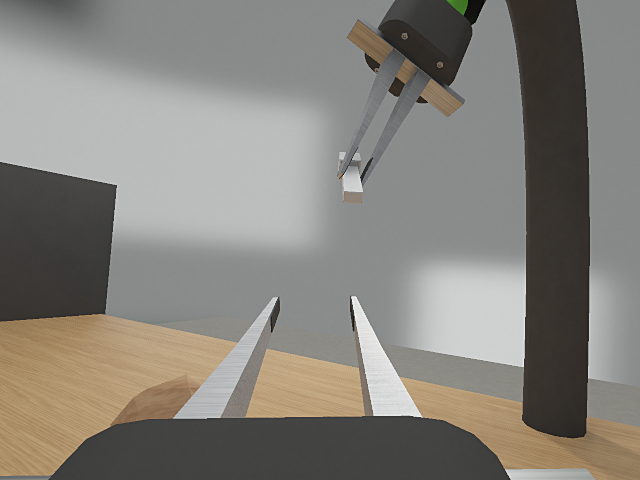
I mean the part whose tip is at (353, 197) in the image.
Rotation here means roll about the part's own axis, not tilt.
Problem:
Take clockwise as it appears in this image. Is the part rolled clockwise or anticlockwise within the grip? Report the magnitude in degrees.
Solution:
31° anticlockwise

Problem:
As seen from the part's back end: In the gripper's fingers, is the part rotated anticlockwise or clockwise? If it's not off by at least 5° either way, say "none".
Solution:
Clockwise

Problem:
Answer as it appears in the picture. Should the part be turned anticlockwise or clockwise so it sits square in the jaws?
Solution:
Clockwise
